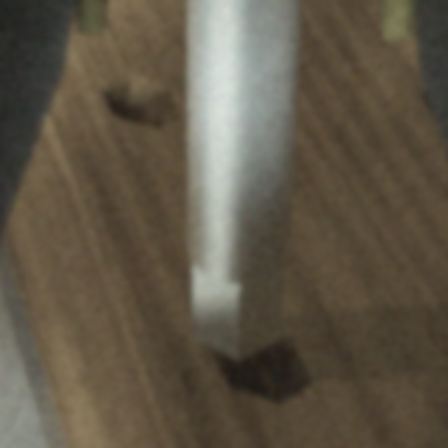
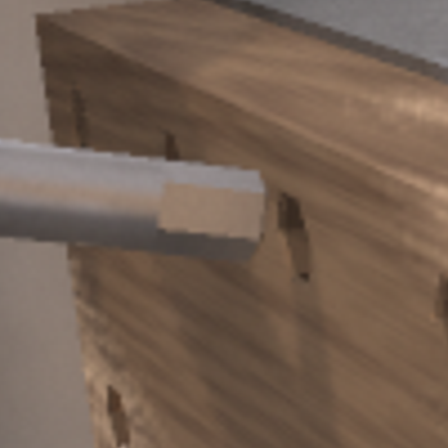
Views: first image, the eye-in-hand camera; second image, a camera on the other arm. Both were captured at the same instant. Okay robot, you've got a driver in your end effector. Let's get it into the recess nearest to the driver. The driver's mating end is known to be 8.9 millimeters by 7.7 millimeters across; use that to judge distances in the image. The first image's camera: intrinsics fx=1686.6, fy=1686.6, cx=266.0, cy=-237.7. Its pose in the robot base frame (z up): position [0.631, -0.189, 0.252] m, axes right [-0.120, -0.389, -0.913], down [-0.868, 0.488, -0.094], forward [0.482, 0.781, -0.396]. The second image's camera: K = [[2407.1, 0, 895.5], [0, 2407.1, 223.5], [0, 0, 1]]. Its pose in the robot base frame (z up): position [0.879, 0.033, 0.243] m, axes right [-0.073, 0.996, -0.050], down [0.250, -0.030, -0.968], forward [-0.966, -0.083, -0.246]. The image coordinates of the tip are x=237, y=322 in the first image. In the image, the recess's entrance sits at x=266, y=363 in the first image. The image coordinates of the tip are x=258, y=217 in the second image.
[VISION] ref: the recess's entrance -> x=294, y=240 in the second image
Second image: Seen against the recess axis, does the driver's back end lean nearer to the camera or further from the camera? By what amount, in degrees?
further, 3°
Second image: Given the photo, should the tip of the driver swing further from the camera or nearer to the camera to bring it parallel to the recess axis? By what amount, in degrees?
further, 3°
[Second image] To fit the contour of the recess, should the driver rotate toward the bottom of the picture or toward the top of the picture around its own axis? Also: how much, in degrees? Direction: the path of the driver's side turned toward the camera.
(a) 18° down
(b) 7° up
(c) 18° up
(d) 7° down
c
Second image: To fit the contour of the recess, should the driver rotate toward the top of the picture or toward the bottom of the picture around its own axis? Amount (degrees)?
up, 18°
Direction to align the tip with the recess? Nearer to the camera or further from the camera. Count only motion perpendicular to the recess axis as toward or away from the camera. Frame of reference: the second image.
further
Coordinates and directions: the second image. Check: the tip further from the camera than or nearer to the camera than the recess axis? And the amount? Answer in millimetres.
nearer, 2.0 mm
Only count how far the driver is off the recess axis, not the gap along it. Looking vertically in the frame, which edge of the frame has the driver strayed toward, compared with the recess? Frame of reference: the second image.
The top edge
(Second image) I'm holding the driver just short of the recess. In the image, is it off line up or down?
up
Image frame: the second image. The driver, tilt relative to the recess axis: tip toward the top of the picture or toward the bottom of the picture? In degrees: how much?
down, 17°
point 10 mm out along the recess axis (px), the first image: x=293, y=273
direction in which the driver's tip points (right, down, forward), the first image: [-0.02, 0.85, 0.52]
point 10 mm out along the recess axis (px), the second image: x=192, y=259
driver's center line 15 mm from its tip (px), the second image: x=97, y=199
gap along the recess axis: 3.6 mm
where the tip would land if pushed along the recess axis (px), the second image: x=294, y=211
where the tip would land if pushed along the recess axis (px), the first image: x=228, y=354
